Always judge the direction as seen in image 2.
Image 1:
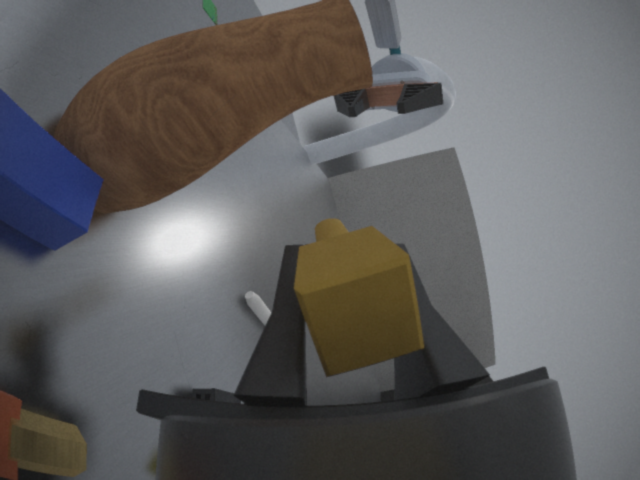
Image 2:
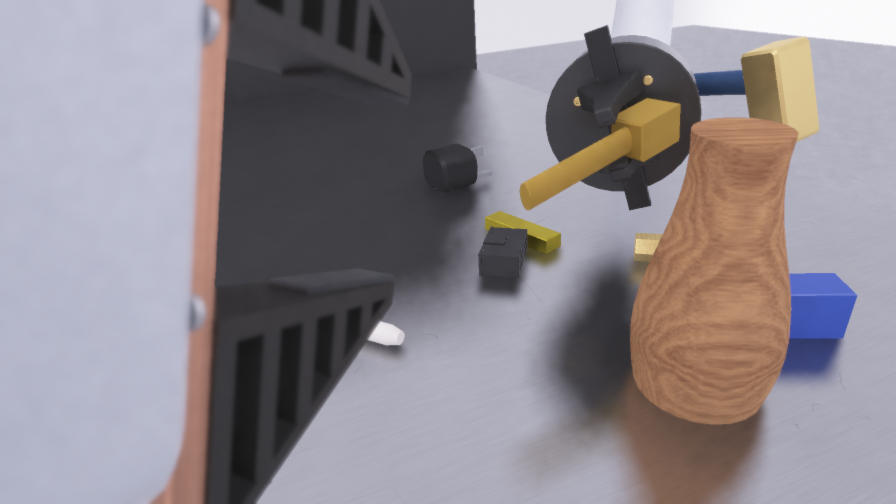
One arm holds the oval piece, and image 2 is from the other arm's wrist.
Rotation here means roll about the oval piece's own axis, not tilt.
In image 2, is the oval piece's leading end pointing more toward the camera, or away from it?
toward

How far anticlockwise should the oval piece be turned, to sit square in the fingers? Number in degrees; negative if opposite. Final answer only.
16
